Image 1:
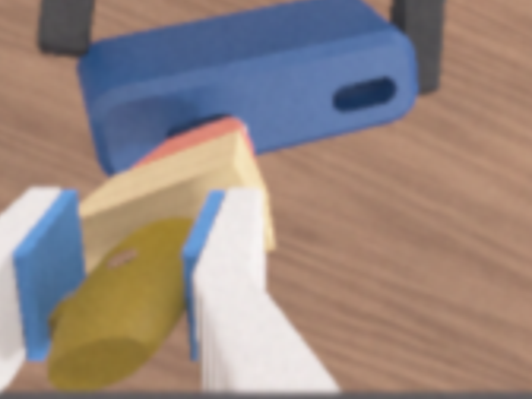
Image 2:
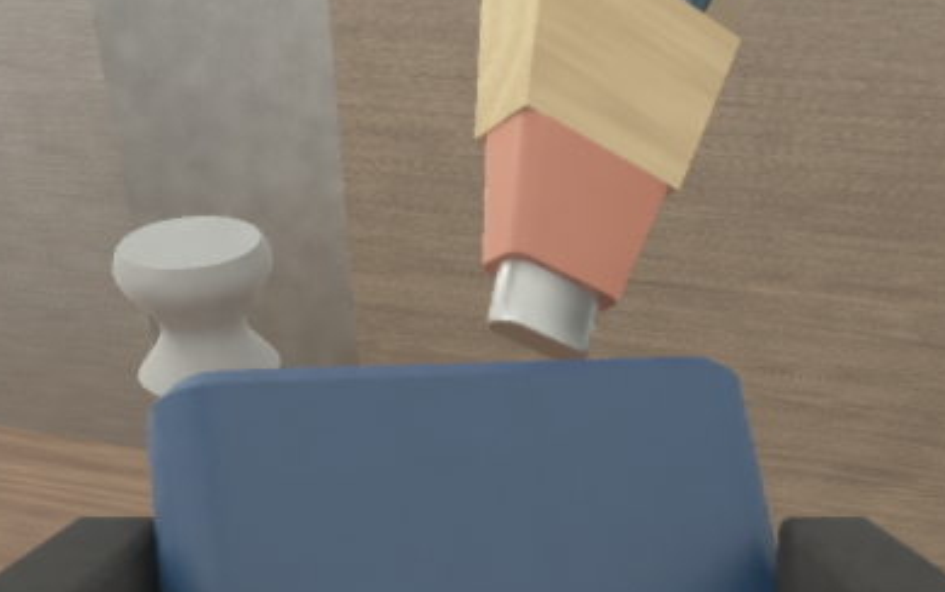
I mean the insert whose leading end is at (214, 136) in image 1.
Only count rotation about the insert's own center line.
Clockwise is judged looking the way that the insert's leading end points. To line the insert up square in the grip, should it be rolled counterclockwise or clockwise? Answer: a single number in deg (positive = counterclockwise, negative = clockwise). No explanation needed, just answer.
-21
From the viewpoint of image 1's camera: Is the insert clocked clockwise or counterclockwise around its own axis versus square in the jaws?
Counterclockwise
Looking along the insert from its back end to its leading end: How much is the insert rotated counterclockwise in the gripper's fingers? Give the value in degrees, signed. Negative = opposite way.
21
